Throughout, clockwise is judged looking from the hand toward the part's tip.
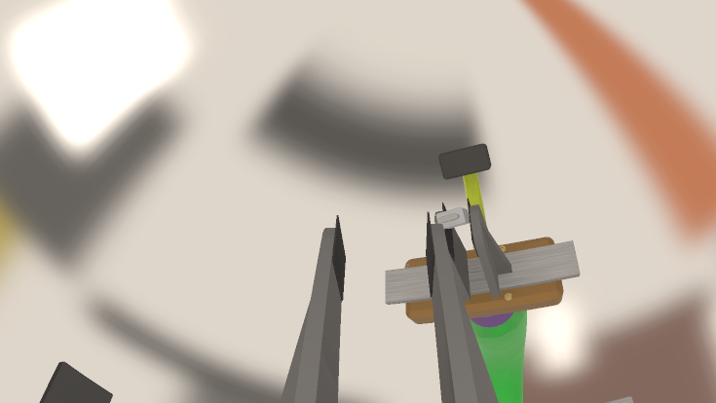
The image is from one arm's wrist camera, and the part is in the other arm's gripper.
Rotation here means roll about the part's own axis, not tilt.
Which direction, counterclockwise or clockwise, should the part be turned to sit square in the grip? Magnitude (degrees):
counterclockwise, 6°
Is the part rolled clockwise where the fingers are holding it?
yes
